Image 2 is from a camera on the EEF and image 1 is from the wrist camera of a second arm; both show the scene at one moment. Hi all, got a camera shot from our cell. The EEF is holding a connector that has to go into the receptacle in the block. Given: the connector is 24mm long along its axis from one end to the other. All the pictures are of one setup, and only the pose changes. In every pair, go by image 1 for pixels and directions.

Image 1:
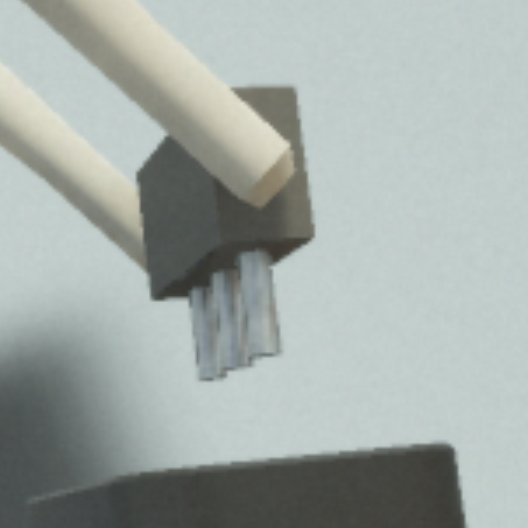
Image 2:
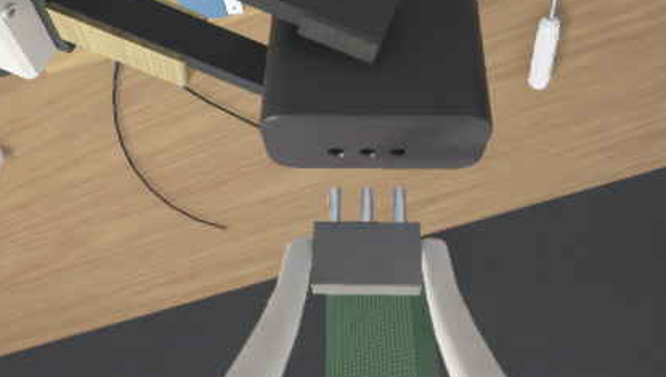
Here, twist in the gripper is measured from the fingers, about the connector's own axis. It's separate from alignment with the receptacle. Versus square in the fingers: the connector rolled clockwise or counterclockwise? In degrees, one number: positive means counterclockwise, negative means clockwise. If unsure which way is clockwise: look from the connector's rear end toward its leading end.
0.0
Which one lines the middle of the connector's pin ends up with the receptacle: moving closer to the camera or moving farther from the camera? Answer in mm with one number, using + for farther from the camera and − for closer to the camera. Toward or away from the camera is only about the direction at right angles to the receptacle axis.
0
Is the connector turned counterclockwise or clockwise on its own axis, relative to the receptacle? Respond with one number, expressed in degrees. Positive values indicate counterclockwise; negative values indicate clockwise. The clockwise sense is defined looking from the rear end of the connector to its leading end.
0.0
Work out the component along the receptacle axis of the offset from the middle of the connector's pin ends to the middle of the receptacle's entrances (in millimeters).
10 mm

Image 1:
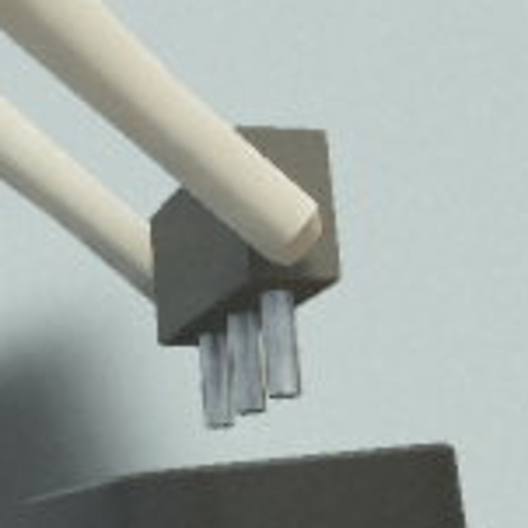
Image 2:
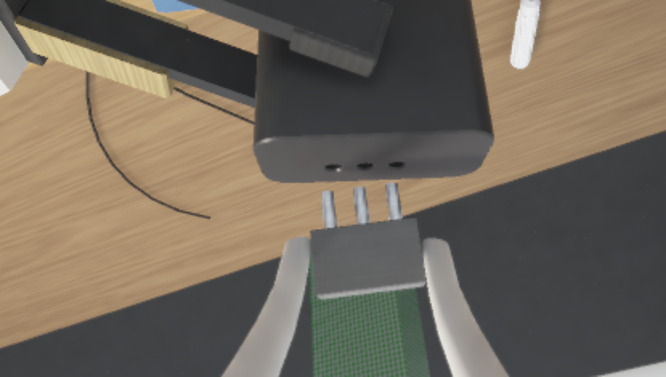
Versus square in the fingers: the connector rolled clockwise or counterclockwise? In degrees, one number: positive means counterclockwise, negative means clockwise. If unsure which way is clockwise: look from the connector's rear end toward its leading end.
2.7
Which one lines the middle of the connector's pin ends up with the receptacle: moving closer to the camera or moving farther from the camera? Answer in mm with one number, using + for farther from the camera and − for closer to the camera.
2
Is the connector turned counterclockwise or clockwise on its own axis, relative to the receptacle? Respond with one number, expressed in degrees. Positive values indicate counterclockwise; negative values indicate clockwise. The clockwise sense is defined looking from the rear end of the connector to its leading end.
4.2
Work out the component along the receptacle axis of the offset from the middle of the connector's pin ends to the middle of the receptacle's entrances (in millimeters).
6 mm

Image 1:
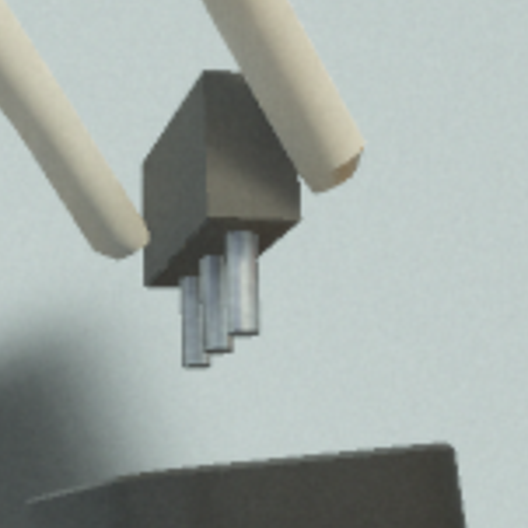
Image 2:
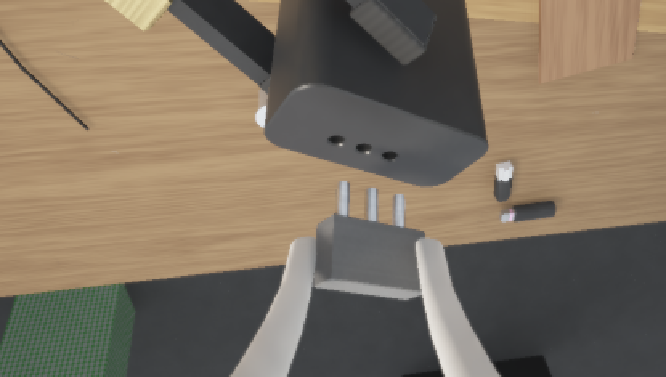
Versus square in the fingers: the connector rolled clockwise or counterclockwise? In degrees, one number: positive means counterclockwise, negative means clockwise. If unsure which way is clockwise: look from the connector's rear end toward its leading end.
-29.9
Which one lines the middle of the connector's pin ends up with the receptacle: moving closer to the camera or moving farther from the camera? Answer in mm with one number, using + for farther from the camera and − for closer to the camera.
-1
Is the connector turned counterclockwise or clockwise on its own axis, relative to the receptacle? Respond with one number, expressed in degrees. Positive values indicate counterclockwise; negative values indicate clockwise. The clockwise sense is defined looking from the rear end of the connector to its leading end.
-0.6
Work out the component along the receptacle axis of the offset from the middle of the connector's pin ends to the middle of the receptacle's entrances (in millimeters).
12 mm
